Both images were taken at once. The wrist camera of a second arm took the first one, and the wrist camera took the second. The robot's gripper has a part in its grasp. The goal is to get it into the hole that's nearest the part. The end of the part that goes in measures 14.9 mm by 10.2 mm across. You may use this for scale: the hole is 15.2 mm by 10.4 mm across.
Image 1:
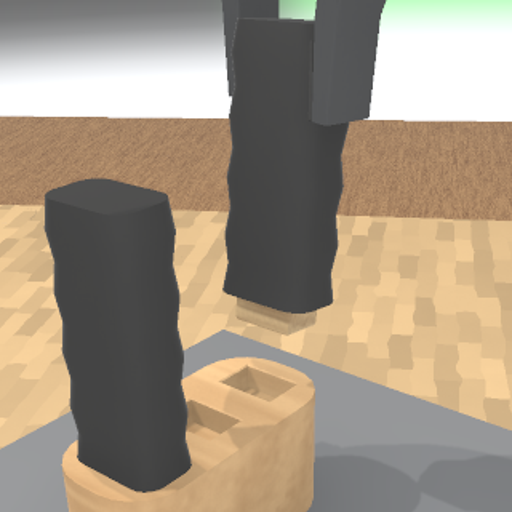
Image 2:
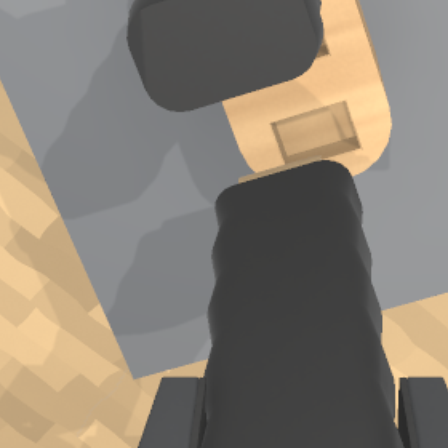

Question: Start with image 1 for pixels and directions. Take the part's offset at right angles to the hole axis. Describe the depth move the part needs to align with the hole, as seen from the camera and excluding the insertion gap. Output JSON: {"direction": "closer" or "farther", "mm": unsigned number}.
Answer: {"direction": "farther", "mm": 3.6}
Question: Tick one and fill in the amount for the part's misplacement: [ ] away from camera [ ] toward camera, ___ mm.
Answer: Toward camera, 3.6 mm
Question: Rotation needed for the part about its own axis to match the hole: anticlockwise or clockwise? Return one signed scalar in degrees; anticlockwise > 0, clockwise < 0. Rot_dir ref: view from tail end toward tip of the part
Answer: +0.6
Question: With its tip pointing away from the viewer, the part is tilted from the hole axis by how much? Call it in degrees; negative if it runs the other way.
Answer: -5.5
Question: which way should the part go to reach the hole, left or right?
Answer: left
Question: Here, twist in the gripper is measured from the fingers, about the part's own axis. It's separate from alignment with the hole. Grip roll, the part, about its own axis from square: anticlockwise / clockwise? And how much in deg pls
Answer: anticlockwise, 17.4 deg
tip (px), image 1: (275, 322)
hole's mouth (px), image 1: (258, 382)
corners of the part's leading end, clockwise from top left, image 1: (237, 319), (264, 309), (313, 325), (287, 335)
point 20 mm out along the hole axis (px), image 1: (256, 305)
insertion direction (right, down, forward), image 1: [0.04, 0.87, 0.49]
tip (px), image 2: (287, 188)
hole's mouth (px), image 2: (315, 136)
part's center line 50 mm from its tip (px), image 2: (301, 422)
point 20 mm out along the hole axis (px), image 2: (318, 186)
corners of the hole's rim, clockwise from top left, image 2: (270, 124), (344, 102), (360, 149), (287, 170)
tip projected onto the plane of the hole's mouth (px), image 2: (288, 144)
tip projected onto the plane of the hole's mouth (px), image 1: (276, 389)
